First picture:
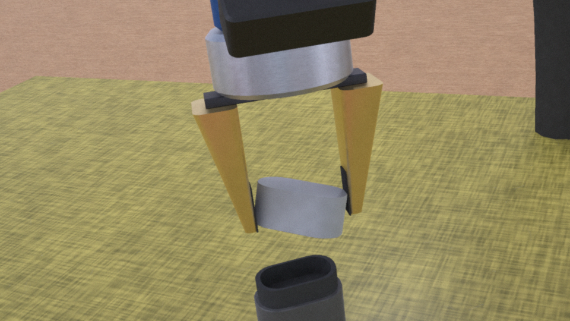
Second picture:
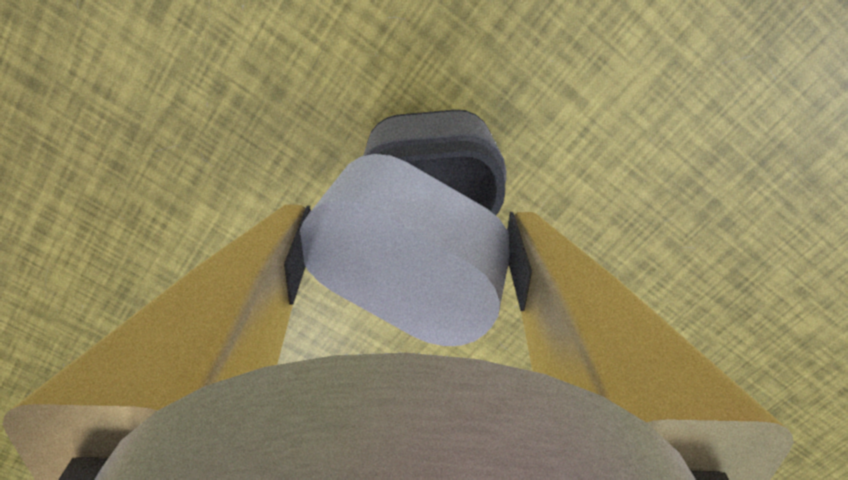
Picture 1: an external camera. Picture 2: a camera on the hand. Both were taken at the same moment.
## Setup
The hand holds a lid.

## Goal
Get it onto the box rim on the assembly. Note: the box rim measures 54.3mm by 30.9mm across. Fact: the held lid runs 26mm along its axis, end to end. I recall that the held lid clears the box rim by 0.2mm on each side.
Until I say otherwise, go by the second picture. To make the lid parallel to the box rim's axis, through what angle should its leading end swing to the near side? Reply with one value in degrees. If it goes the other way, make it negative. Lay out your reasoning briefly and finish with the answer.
Leading end at [421, 224]
20 mm back along its center line: [403, 264]
If it were straight, that would be at [422, 254]
The difference has a component of 10.6 px to the far side
At about 3.22 px/mm, that's 10.6 / 3.22 = 3.3 mm
Its tail end leans asin(3.3 / 20) = 9° that way, so its leading end points to the near side
Answer: -9

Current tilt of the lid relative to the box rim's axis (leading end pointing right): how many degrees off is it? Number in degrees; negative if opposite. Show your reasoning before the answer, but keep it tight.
Leading end at [421, 224]
20 mm back along its center line: [403, 264]
If it were straight, that would be at [422, 254]
The difference has a component of 20.0 px left
At about 3.65 px/mm, that's 20.0 / 3.65 = 5.5 mm
Its tail end leans asin(5.5 / 20) = 16° that way, so its leading end points right
Answer: 16

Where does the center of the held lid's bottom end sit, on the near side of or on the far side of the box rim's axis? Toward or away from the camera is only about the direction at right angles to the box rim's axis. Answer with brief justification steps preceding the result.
The second picture: leading end at [421, 224], box rim at [432, 194]
The first picture: leading end at [297, 226], box rim at [295, 272]
Let g be the gap along the axis, d the offset away from the second picture's camera, and s the offset to the right in the second picture
s ≈ -4.3 mm
In the second picture it looks 9.0 mm out along the axis: 0.36 g + 0.93 d + 0.03 s = 9.0
In the first picture it looks 28.3 mm out along the axis: 0.83 g + 0.54 d - 0.1 s = 28.3
Solving: g = 36.3 mm, d = -4.3 mm
Answer: near side

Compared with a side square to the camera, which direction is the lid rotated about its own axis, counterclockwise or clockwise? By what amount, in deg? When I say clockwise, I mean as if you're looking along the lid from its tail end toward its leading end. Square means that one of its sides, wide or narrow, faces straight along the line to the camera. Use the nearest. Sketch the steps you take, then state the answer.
Across its leading end, its midline runs from [339, 177] to [501, 270]
Square to the camera, that would run from [337, 185] to [506, 263]
So it's rolled about 6° clockwise
Answer: 6 degrees clockwise

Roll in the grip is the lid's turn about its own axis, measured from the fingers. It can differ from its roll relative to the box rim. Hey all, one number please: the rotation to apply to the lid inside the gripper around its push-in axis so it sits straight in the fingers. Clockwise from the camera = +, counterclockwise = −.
-24°

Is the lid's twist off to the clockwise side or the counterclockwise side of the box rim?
clockwise

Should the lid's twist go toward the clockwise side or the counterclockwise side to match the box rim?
counterclockwise
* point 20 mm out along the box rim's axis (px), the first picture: [292, 246]
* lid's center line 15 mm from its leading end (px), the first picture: [300, 203]
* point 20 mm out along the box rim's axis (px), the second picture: [434, 215]
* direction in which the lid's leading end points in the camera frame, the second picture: [0.26, -0.57, 0.78]
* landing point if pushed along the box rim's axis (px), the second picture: [420, 184]
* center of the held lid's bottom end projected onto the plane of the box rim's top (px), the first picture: [303, 273]

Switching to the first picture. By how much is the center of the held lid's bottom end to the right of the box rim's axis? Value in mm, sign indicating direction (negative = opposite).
5.0

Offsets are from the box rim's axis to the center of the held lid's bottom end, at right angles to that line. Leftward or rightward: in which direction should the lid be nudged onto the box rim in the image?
Leftward

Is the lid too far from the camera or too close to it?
Too close to the camera, by 3.0 mm.

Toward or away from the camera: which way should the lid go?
Away from the camera
